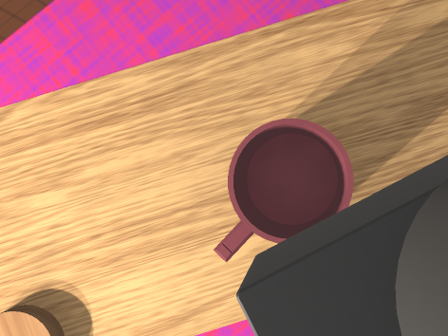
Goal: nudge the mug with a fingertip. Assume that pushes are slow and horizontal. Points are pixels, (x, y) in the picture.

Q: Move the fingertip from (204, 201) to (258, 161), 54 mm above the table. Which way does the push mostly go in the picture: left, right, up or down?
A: right

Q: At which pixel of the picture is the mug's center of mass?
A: (285, 185)

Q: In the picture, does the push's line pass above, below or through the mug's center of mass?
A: Above it

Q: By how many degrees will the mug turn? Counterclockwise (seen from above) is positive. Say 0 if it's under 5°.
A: -29
